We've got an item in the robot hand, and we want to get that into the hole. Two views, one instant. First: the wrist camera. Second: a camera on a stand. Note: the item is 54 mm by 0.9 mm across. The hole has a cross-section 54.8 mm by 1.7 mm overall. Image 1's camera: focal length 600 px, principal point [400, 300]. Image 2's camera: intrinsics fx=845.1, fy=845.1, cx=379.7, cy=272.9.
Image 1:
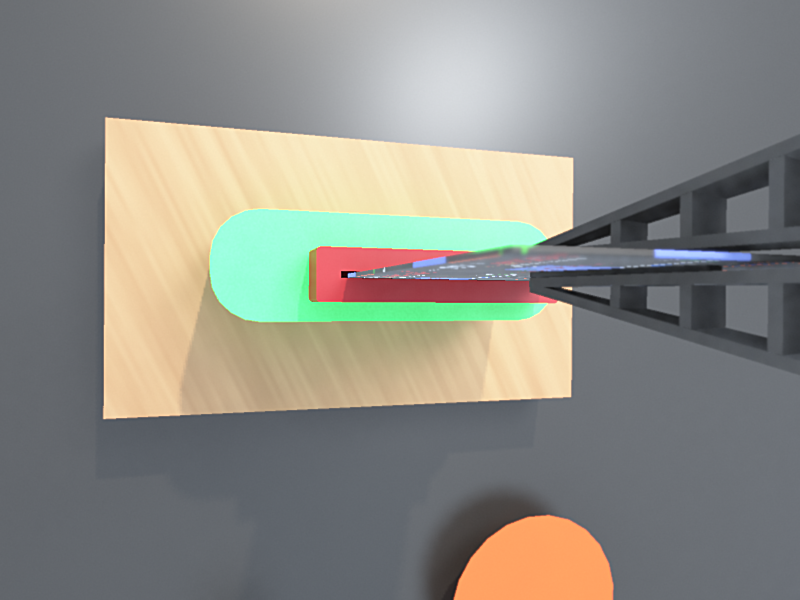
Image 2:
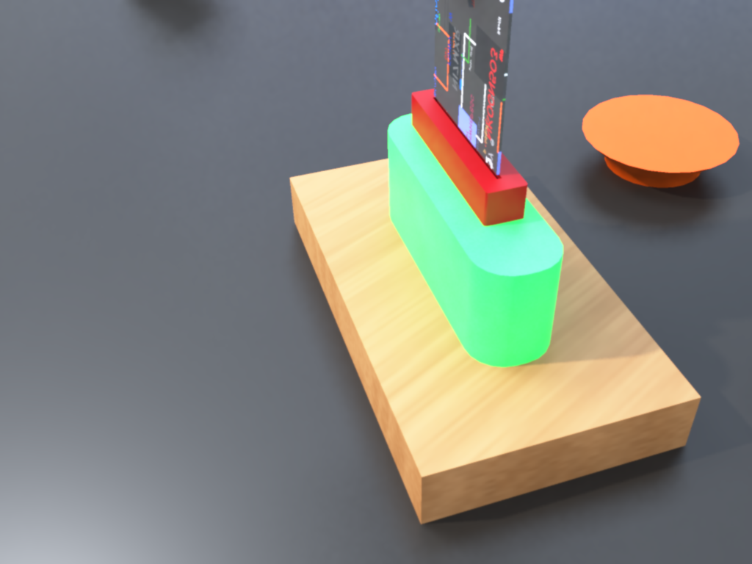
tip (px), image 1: [449, 277]
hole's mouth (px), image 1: [444, 276]
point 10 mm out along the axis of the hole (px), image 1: [459, 275]
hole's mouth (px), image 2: [464, 134]
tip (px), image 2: [464, 132]
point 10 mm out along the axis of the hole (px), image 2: [466, 107]
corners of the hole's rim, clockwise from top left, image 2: [433, 98], [438, 97], [501, 177], [496, 178]
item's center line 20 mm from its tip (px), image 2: [466, 76]
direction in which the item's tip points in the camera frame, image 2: [0.02, 0.77, 0.64]
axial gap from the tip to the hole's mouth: 0.1 mm
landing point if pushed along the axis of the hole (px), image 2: [464, 132]
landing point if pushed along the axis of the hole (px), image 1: [449, 277]

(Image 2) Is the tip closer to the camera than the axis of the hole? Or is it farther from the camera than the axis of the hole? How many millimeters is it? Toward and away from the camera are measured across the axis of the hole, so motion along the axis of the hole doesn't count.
1.3 mm farther

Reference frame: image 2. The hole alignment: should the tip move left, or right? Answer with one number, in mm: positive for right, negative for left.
0.3
